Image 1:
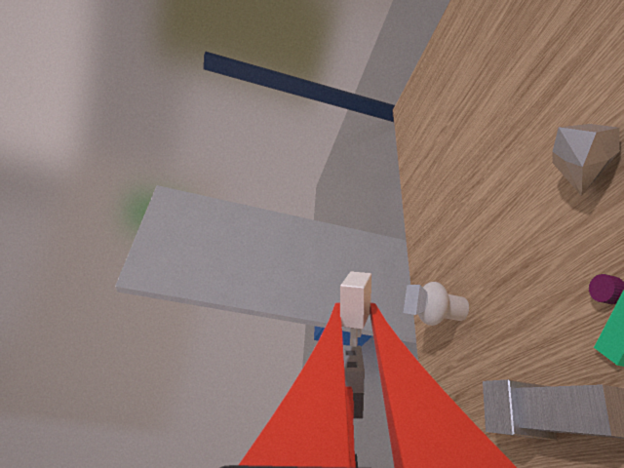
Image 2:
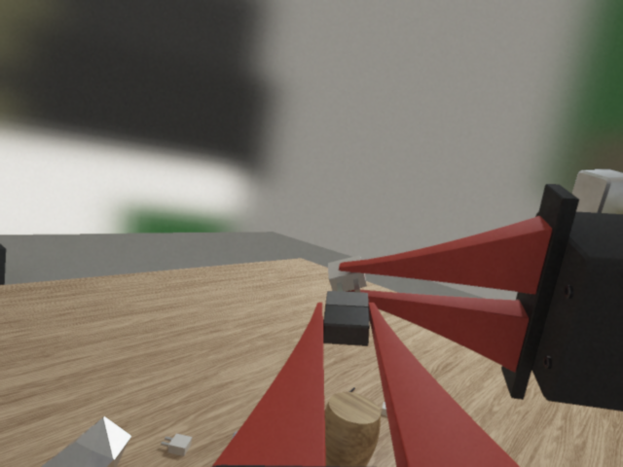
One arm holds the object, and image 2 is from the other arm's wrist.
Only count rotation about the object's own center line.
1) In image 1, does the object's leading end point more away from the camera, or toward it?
away

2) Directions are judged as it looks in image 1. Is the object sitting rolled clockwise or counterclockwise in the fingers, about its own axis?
clockwise

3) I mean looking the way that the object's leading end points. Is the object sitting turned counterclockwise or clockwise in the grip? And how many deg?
clockwise, 16 degrees
